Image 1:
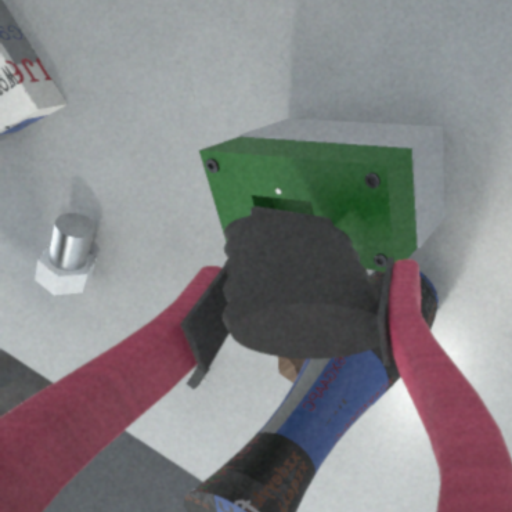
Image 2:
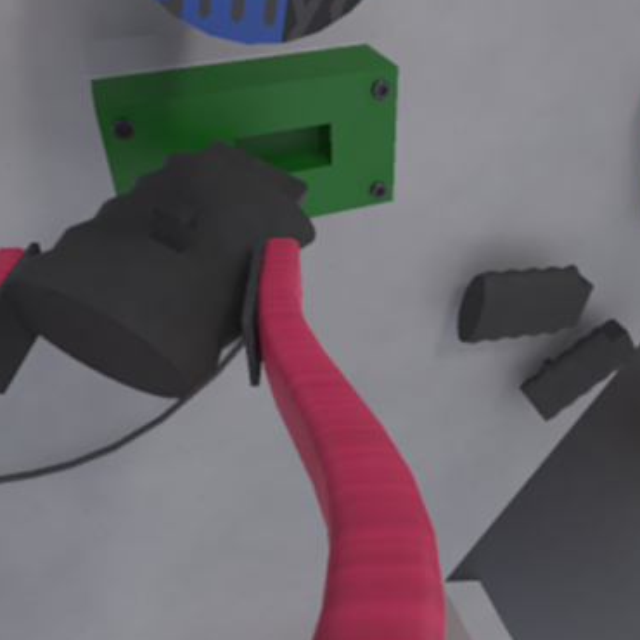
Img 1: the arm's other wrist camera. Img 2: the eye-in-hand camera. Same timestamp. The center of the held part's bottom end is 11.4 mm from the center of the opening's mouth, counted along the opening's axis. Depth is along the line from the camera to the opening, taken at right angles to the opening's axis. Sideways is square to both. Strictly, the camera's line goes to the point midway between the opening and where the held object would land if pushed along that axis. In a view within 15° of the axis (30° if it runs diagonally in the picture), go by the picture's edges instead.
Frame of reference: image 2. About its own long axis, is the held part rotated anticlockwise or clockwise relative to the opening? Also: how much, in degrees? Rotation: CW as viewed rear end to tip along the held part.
20° clockwise
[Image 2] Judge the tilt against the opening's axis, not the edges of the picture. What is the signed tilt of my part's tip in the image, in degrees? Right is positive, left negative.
41°
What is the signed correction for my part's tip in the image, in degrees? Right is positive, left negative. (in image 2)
-41°
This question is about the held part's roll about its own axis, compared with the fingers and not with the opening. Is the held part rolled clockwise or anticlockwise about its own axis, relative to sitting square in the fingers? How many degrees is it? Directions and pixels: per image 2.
20° clockwise
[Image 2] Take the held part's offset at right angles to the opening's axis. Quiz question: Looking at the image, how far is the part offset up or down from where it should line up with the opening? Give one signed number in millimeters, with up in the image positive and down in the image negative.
-1.1 mm
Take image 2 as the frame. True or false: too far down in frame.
True
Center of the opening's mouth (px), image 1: (283, 213)
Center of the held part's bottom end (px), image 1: (288, 226)
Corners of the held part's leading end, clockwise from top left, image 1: (254, 206), (325, 216), (319, 244), (250, 236)
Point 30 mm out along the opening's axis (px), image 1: (230, 246)
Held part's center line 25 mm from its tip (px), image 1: (296, 256)
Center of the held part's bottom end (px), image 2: (259, 179)
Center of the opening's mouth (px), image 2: (285, 152)
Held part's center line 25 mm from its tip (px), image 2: (211, 226)
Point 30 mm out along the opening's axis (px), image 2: (320, 202)
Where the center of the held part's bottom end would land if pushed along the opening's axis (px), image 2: (249, 161)
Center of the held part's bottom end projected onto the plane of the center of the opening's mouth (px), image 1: (306, 214)
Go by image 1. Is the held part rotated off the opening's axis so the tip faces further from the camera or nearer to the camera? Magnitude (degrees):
36° further
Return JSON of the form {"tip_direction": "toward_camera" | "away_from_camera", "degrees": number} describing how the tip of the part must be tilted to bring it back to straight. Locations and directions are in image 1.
{"tip_direction": "toward_camera", "degrees": 36}
